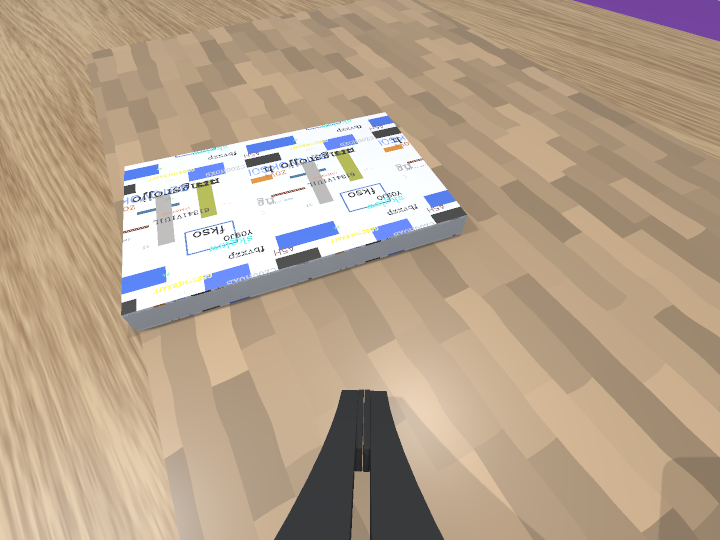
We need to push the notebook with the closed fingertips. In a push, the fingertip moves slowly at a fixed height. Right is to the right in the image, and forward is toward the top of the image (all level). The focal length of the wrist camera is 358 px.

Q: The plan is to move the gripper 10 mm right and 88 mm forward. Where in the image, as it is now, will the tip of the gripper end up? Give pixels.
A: (383, 207)

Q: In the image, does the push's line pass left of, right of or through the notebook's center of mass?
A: Right of it

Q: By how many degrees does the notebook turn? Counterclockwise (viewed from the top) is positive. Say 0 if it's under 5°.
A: 18
